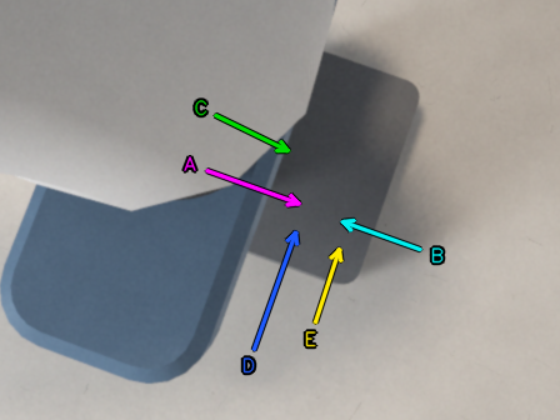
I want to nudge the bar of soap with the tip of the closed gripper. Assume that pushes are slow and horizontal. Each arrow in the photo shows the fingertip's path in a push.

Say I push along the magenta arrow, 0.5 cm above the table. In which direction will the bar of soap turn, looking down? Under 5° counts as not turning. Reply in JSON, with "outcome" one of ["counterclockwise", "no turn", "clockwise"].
{"outcome": "counterclockwise"}
